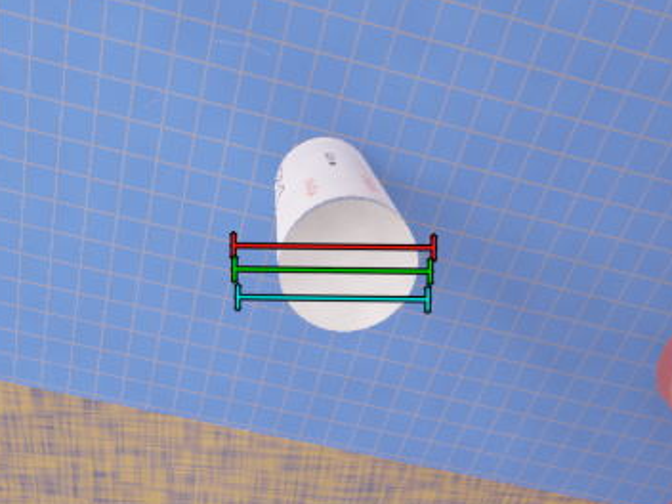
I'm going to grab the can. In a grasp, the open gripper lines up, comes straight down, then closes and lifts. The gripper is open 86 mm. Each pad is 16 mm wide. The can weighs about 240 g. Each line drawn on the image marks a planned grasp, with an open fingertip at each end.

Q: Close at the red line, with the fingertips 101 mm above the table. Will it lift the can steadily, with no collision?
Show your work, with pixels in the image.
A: Open fingertips: (233, 245) and (433, 247)
Way in: clear.
The fingers overlap it by 33 mm from their tips.
Width at the pads: 52 mm
Once gripped, the pads press on it head-on.
Weight: about 240 g
Center of mass: (332, 219), 2 mm horizontally from the middle of where it's gripped
The pads can hold that.
Answer: Yes.
